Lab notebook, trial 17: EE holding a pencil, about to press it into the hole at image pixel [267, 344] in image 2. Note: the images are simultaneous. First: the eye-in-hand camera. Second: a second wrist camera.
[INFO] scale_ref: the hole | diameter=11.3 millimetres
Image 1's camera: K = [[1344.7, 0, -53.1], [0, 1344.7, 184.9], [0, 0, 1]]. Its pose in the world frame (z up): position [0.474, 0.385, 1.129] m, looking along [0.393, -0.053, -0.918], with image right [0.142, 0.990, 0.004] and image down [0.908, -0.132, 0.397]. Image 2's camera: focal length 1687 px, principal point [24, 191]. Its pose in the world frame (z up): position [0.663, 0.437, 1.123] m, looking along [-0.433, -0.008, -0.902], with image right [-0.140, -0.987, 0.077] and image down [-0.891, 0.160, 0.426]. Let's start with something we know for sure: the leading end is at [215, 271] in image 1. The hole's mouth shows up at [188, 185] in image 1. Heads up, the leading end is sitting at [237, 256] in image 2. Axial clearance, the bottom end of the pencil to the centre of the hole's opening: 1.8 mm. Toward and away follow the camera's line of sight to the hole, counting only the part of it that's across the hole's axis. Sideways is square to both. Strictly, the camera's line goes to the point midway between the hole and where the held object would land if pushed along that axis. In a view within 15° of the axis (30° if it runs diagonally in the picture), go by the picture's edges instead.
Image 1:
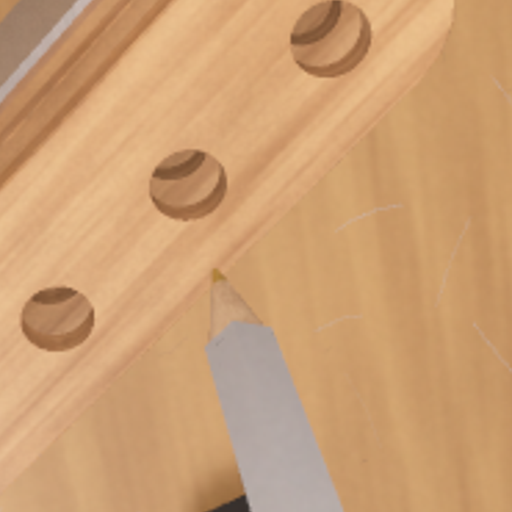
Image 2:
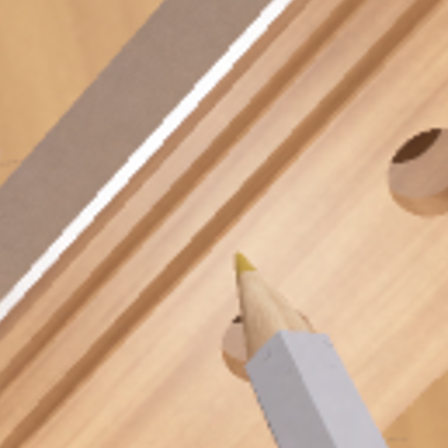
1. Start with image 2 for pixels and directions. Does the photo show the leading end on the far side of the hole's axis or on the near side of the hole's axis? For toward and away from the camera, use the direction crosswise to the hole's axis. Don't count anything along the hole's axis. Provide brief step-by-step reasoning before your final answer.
Image 2: leading end at [237, 256], hole at [267, 344]
Image 1: leading end at [215, 271], hole at [188, 185]
Let g be the gap along the axis, d the offset away from image 2's camera, and s the offset to the right in image 2
s ≈ 0.7 mm
In image 2 it looks -10.6 mm out along the axis: 0.54 g + 0.84 d = -10.6
In image 1 it looks 13.2 mm out along the axis: 0.43 g - 0.9 d - 0.03 s = 13.2
Solving: g = 1.8 mm, d = -13.8 mm
So: Near side
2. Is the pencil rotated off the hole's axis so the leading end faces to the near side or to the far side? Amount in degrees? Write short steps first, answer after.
If it were straight, the pencil would be seen about 30° from end-on
It's seen about 32° from end-on
Its rear end leans 32 - 30 = 2° to the far side, so its leading end points to the near side
So: Near side, 2°
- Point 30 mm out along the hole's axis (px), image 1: [228, 281]
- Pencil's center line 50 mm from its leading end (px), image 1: [281, 465]
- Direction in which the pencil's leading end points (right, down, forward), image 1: [0.04, -0.38, 0.92]
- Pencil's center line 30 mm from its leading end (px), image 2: [307, 399]
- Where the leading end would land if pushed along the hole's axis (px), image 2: [235, 249]
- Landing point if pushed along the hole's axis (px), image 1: [213, 266]
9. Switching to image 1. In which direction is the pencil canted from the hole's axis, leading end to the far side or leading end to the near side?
Far side
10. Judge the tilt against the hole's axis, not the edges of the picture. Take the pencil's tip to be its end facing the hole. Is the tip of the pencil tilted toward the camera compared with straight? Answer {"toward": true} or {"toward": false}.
{"toward": false}
